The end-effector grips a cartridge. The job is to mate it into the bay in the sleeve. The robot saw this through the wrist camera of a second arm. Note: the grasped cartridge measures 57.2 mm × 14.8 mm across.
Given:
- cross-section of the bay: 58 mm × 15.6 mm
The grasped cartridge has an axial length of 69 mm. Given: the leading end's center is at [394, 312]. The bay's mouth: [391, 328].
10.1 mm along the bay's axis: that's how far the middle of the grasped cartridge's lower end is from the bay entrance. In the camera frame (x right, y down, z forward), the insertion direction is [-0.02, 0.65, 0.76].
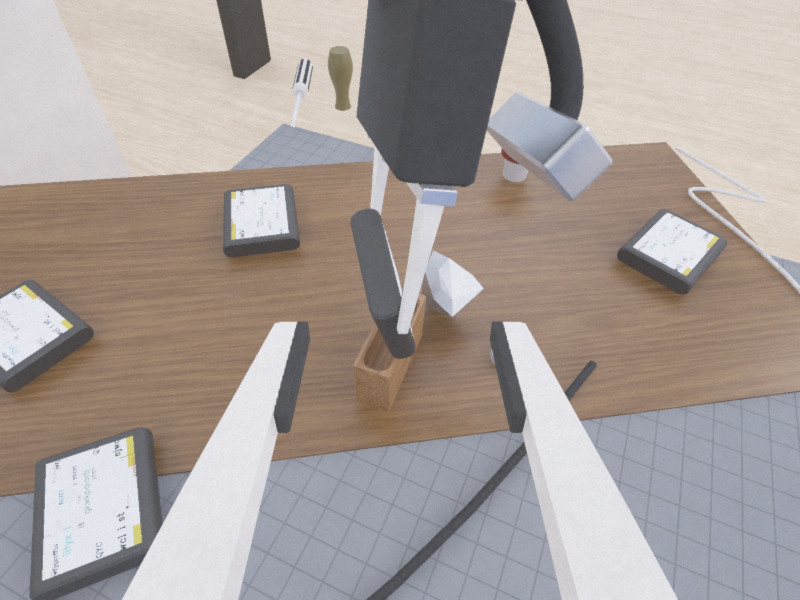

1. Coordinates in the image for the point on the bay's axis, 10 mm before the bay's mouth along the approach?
[392, 318]
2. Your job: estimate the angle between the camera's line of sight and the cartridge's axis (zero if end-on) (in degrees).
22°
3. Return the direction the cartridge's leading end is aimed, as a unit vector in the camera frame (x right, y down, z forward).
[0.12, 0.37, 0.92]
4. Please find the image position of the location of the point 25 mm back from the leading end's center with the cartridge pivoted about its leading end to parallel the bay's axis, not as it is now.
[394, 282]
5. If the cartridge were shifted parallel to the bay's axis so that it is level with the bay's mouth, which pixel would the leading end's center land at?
[393, 323]
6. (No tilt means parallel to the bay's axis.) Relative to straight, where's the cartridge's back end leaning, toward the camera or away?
It's leaning toward the camera.
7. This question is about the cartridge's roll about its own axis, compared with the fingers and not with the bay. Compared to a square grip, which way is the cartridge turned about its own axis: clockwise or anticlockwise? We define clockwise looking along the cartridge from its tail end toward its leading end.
Clockwise
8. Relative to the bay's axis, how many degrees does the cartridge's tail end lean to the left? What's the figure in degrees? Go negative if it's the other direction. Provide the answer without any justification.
8
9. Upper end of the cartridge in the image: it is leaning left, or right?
left
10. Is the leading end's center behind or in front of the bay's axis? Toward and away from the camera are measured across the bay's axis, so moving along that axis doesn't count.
Behind
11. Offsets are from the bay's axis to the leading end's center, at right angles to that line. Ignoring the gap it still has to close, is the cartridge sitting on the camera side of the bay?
No
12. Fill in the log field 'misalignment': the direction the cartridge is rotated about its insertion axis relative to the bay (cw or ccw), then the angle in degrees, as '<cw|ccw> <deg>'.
ccw 32
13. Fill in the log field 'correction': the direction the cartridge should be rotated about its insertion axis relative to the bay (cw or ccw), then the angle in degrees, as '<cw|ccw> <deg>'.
cw 32
